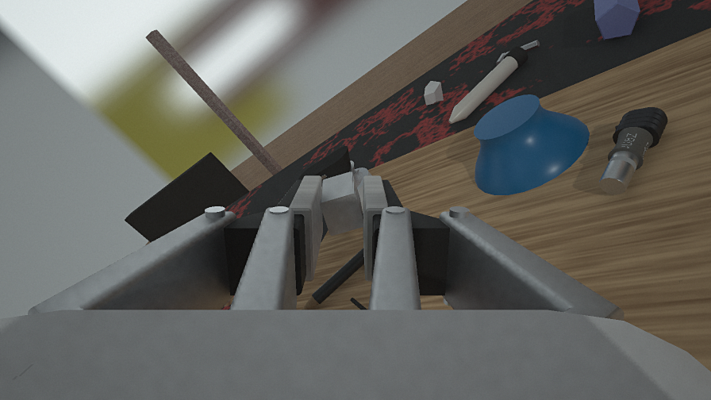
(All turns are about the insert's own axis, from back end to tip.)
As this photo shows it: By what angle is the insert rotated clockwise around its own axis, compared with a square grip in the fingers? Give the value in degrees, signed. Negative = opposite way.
-16

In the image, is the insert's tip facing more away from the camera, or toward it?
Away

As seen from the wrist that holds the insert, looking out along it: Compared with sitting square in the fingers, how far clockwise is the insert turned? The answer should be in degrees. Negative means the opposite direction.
-16
